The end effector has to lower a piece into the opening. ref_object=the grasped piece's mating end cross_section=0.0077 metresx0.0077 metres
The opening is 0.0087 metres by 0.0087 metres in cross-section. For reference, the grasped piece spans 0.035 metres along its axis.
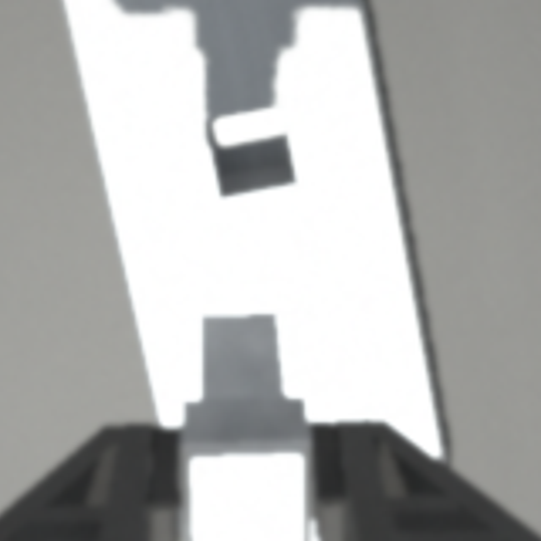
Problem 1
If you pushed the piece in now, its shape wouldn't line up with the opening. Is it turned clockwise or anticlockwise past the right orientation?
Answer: It's turned clockwise past it.
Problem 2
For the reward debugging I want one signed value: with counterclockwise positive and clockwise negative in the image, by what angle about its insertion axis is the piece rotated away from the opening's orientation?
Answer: -10°
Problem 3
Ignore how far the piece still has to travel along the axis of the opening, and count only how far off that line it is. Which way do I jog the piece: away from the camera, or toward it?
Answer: toward
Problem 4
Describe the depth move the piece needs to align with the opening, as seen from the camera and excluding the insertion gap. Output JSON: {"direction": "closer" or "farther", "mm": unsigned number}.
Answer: {"direction": "closer", "mm": 10}
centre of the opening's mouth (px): [251, 154]
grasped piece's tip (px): [239, 348]
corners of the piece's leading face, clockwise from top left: [199, 312], [278, 310], [279, 383], [201, 385]
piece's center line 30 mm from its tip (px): [246, 482]
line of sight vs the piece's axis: 22°
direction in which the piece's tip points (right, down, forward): [-0.04, -0.31, 0.95]
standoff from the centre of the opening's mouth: 32 mm
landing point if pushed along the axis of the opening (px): [234, 240]
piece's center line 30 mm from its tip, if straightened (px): [246, 482]
